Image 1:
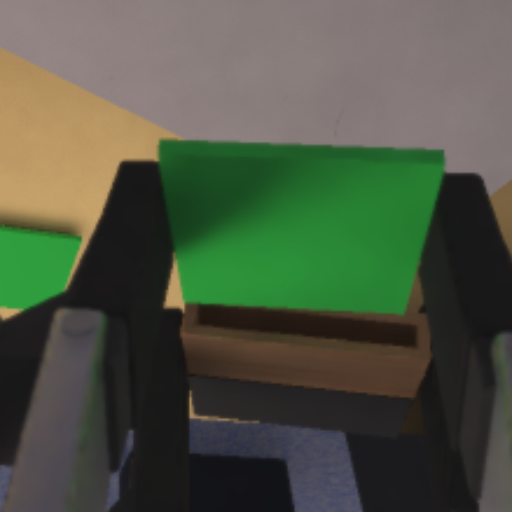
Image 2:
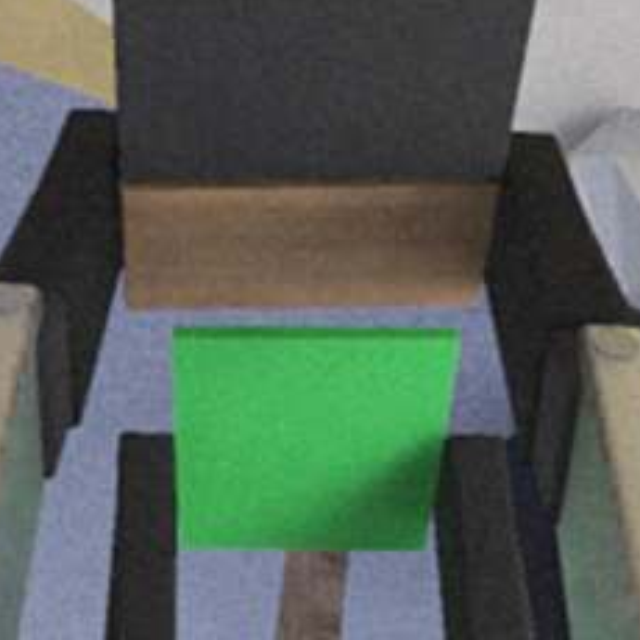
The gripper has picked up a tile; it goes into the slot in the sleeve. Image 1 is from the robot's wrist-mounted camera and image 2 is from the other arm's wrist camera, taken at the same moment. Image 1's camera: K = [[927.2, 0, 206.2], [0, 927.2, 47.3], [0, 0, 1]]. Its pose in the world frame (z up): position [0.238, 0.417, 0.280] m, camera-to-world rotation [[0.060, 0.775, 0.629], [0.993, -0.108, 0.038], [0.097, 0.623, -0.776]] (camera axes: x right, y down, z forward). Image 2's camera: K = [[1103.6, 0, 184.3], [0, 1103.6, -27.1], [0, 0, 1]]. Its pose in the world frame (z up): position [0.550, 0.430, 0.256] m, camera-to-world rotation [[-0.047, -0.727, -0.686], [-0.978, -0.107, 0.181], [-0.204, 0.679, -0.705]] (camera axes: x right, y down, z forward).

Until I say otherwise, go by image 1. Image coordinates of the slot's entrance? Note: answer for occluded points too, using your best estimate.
(305, 323)

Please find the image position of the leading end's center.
(292, 302)

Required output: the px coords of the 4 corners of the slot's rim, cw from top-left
(197, 301), (417, 323), (417, 347), (194, 323)

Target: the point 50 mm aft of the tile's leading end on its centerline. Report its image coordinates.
(298, 169)

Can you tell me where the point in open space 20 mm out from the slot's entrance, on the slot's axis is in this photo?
(310, 283)

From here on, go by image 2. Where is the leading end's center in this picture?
(314, 332)

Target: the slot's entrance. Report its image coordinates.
(298, 283)

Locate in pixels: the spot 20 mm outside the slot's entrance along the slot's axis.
(292, 374)

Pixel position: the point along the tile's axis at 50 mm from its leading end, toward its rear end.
(302, 525)

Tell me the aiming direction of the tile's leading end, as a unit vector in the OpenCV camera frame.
[-0.02, -0.85, -0.52]

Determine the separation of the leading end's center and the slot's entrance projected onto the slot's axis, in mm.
10.4 mm

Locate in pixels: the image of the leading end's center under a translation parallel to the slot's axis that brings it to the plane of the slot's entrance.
(318, 283)

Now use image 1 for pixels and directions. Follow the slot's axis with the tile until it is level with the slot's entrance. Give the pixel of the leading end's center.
(291, 322)

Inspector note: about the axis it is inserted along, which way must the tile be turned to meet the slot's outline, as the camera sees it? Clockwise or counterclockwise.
clockwise

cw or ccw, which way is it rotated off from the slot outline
ccw

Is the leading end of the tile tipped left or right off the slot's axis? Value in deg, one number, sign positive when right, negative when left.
+1

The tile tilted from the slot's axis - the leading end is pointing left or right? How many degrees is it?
Right, 1 degree

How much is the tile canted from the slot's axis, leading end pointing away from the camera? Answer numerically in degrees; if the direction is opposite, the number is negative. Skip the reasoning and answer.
-1

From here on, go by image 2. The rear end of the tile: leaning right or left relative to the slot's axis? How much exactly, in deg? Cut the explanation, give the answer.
Right, 1 degree
